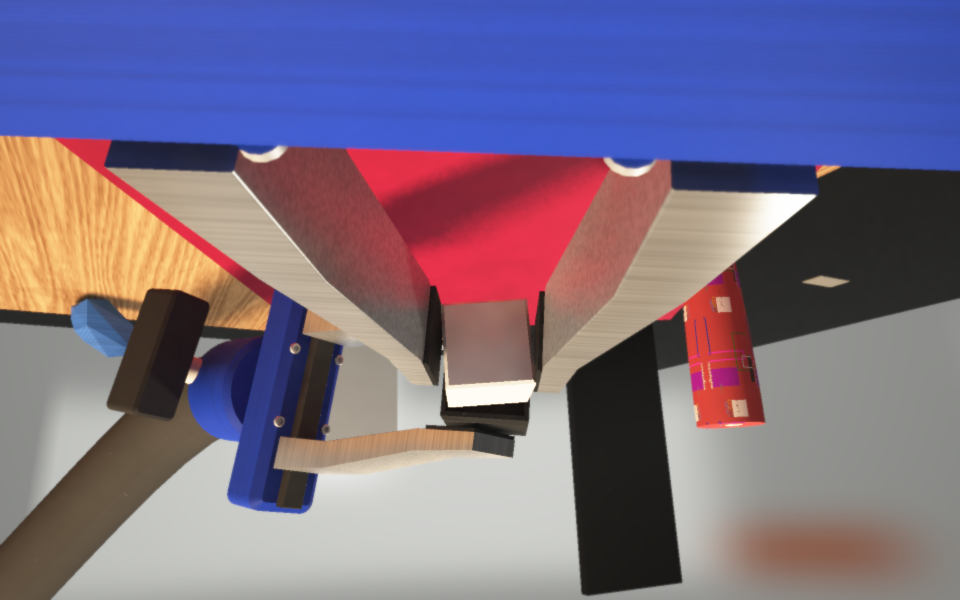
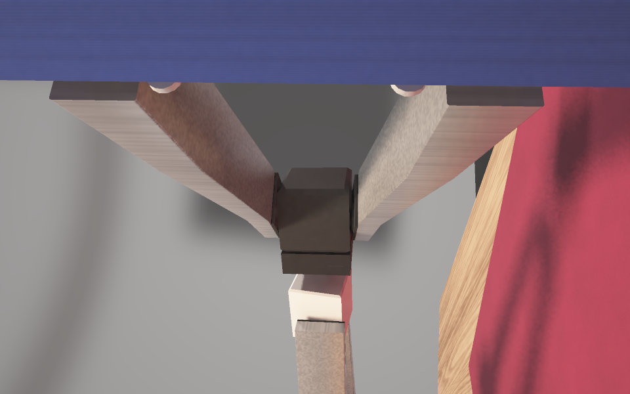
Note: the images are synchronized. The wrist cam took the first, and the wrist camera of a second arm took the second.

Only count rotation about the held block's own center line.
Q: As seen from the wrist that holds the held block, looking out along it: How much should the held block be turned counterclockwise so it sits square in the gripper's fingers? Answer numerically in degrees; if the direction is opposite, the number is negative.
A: -8
